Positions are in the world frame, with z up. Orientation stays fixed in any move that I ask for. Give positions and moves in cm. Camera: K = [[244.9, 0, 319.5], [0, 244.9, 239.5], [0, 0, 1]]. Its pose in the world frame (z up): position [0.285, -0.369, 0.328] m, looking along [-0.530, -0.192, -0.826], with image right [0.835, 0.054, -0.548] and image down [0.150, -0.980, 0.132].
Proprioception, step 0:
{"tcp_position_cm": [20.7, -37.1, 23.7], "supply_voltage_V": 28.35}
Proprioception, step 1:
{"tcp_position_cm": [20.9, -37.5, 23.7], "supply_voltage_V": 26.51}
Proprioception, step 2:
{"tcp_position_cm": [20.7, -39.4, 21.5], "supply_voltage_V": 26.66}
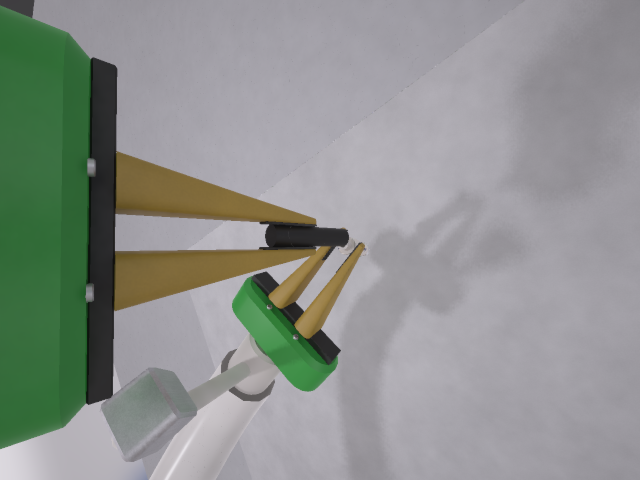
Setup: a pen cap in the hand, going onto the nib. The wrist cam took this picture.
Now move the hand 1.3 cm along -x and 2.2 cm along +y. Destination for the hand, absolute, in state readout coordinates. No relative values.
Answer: [19.4, -37.2, 21.5]
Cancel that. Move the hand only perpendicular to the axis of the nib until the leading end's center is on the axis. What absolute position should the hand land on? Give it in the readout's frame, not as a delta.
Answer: [20.1, -39.8, 21.7]
